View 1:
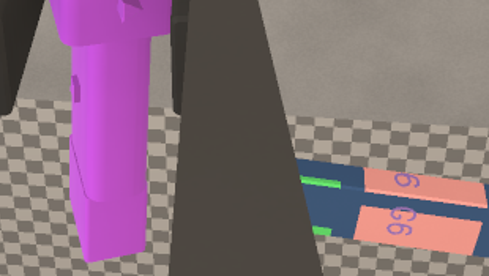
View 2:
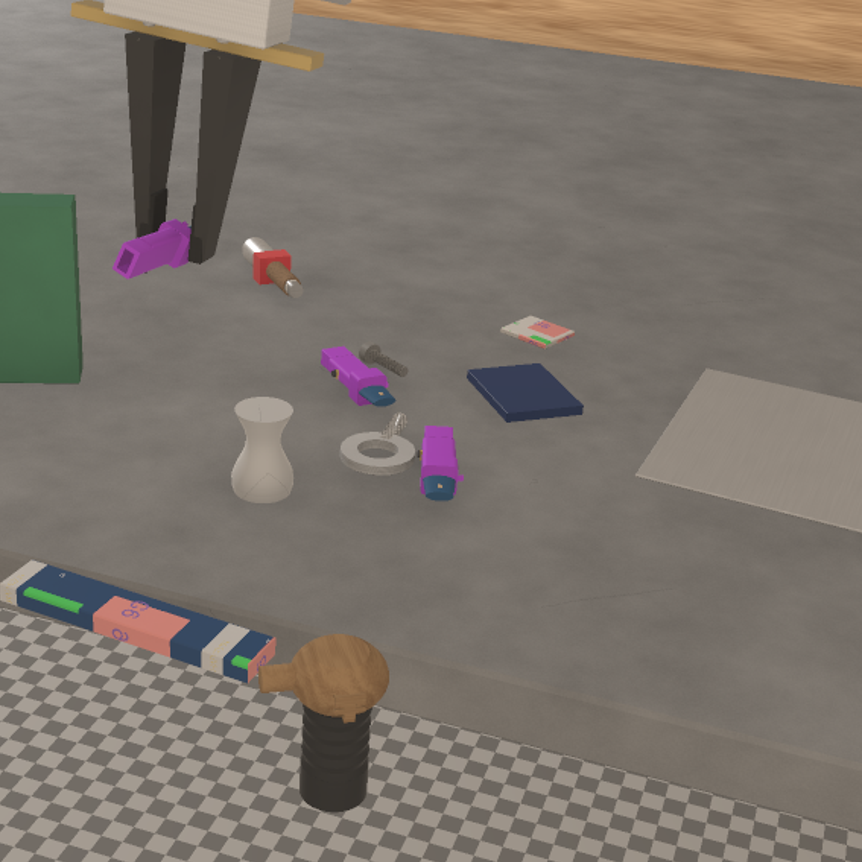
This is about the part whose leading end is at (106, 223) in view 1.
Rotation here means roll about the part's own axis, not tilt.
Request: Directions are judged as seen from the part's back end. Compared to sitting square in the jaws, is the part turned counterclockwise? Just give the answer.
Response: yes
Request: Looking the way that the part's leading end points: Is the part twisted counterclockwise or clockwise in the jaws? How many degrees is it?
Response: 18° counterclockwise
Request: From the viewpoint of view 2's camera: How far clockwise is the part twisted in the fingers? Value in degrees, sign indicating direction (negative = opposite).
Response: 18
